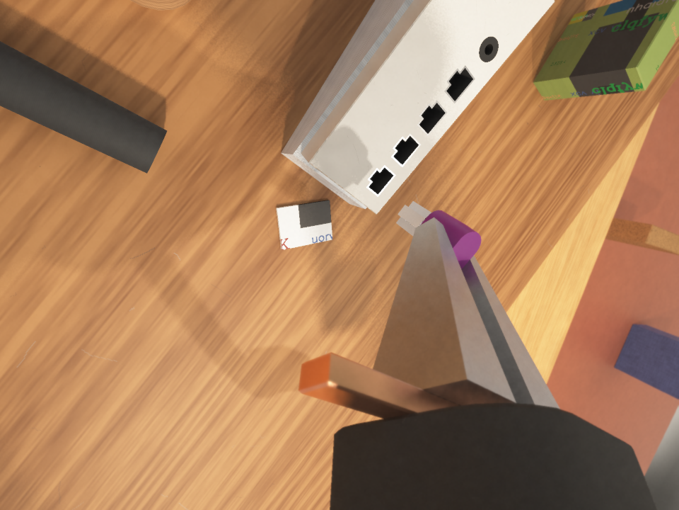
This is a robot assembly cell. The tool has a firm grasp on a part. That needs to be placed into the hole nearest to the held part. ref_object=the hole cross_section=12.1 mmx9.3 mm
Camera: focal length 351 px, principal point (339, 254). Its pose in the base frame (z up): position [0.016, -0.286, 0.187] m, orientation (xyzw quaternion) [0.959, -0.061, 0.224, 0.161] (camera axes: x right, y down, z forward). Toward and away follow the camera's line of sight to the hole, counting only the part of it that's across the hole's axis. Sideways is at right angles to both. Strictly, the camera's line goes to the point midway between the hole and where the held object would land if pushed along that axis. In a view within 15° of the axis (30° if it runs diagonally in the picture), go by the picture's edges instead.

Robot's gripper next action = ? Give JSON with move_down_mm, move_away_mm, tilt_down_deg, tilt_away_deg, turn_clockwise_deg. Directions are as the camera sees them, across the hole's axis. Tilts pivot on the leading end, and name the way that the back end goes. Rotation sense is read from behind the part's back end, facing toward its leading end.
{"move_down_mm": -3.8, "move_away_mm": -3.7, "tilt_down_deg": 4, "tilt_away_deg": -3, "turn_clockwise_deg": 1}
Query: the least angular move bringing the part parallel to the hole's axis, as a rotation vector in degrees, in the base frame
[1, -5, -1]
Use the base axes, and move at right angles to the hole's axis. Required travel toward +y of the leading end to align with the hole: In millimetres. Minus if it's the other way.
5
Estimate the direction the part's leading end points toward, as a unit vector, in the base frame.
[0.08, 0.19, -0.98]
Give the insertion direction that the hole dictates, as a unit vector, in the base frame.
[0.16, 0.20, -0.97]
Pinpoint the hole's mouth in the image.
(381, 181)
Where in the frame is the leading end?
(408, 215)
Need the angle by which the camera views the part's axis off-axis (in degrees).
41°
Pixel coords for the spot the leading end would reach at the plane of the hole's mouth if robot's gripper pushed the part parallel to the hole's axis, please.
(381, 191)
